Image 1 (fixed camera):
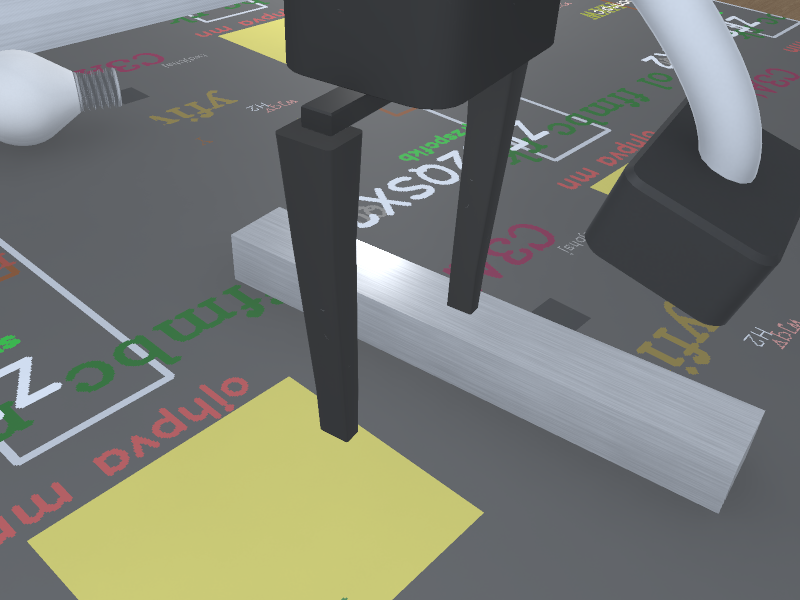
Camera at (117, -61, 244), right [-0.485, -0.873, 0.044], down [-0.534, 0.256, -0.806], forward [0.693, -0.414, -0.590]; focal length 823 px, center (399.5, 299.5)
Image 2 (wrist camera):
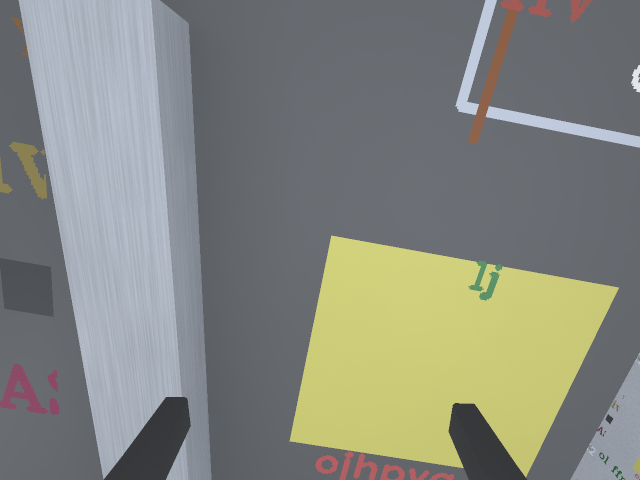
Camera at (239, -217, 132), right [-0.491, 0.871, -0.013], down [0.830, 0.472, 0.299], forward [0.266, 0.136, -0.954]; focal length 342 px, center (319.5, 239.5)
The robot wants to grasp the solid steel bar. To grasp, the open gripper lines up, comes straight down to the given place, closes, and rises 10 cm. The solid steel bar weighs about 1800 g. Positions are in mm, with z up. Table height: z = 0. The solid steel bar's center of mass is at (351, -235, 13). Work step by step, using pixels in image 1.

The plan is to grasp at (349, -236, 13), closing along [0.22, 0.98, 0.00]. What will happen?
Open fingertips: (386, 351) and (545, 326)
Their height above the table: 13 mm
Way in: clear.
The fingers overlap it by 14 mm from their tips.
They meet a corner or a slope.
That's too steep for friction to hold.
Answer: It slips out of the fingers as they lift.
